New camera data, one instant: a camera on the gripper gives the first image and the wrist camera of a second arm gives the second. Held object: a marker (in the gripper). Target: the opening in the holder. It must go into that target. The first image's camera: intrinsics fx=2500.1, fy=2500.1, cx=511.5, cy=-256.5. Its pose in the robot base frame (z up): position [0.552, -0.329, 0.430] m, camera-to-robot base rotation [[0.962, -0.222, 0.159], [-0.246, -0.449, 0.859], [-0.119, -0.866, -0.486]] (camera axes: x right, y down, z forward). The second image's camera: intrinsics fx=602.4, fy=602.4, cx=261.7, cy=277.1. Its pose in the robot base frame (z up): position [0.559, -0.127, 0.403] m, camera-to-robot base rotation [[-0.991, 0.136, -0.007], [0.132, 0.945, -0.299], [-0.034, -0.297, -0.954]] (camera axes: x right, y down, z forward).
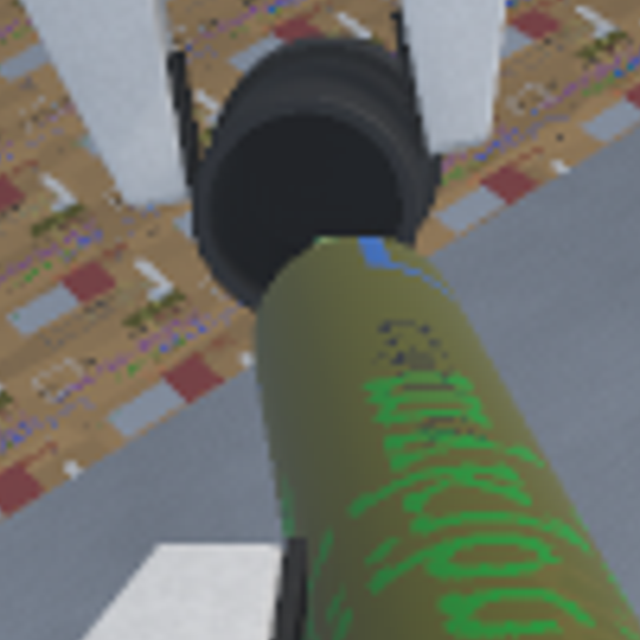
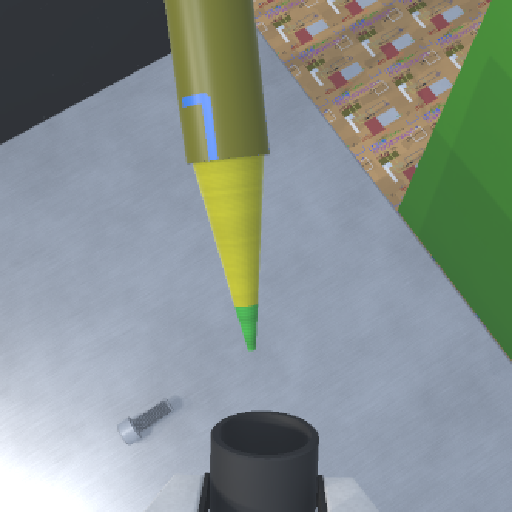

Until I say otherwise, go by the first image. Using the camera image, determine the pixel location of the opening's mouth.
(305, 210)
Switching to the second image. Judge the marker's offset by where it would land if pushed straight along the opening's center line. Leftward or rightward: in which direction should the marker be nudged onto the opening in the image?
Rightward
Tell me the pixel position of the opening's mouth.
(264, 432)
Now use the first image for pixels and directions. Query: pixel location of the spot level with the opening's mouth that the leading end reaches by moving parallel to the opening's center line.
(336, 207)
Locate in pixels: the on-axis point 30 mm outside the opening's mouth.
(277, 277)
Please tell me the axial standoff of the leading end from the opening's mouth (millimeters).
17.8 mm
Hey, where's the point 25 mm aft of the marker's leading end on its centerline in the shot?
(344, 304)
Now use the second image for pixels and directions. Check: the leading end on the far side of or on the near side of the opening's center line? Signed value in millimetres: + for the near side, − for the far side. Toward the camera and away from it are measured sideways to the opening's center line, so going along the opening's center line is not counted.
-0.3
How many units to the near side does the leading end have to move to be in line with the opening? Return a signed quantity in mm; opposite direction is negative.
0.3
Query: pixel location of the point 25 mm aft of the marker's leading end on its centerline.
(236, 226)
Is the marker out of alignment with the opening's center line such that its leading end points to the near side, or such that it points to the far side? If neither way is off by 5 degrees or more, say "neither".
neither
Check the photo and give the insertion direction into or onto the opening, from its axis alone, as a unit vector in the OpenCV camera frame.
[-0.02, 0.98, 0.20]
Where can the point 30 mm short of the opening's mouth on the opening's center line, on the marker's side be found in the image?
(268, 291)
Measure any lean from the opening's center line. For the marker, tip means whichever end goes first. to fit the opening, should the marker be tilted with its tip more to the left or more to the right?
left
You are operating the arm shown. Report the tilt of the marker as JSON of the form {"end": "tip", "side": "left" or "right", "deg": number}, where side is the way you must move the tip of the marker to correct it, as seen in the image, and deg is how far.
{"end": "tip", "side": "left", "deg": 8}
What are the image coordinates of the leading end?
(251, 349)
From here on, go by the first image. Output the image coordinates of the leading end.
(323, 244)
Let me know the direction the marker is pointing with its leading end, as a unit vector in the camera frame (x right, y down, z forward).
[-0.14, 0.01, 0.99]
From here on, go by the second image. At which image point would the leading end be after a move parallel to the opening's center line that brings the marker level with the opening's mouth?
(249, 431)
